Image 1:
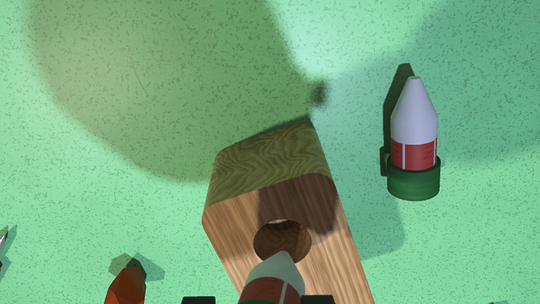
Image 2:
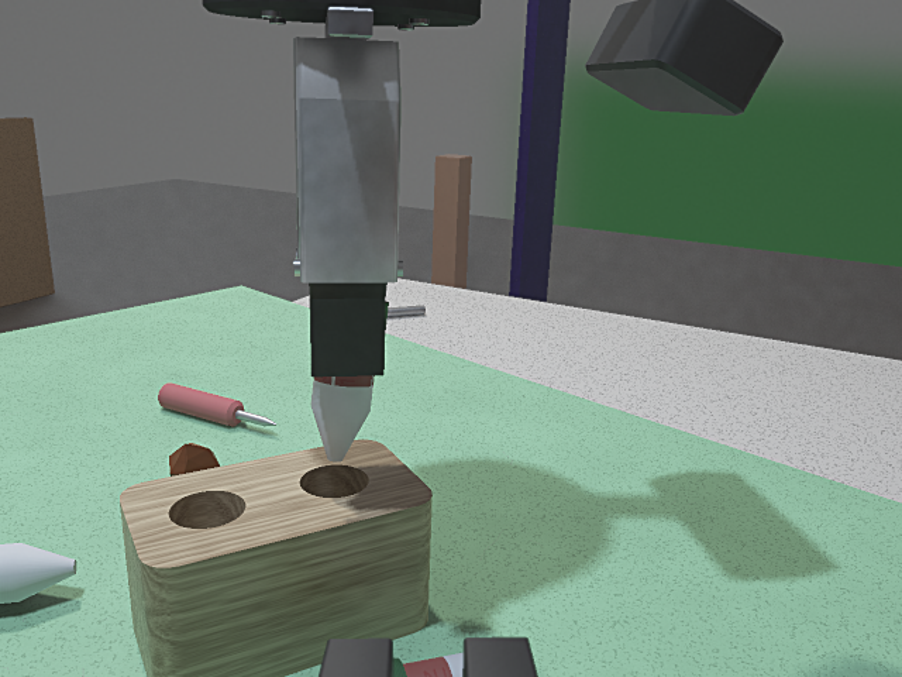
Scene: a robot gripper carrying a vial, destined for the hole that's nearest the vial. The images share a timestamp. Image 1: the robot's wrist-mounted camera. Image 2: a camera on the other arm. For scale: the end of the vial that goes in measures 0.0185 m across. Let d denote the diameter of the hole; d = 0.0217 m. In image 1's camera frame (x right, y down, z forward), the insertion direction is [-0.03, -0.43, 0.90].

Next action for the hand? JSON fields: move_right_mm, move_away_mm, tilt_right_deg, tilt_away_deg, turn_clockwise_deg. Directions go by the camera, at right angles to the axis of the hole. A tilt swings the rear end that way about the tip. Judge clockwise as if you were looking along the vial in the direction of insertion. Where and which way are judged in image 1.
{"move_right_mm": 0.0, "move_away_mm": 0.2, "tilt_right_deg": 11, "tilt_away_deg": 8, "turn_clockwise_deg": 0}
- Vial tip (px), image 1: (283, 256)
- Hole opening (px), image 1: (282, 243)
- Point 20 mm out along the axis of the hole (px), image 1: (285, 283)
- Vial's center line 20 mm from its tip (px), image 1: (274, 292)
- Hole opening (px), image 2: (334, 480)
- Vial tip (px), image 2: (334, 459)
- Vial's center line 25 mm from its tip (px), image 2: (343, 381)
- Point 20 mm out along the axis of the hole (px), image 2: (333, 422)
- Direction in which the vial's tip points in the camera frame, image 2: [-0.12, 0.99, 0.10]
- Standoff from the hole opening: 7.3 mm
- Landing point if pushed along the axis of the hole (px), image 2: (335, 480)
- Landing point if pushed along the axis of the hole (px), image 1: (282, 243)
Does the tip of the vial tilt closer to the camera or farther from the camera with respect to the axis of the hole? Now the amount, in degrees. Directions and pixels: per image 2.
Closer, 12 degrees
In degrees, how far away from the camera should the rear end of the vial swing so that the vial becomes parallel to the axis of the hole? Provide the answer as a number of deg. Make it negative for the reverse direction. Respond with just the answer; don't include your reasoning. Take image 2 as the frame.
-12
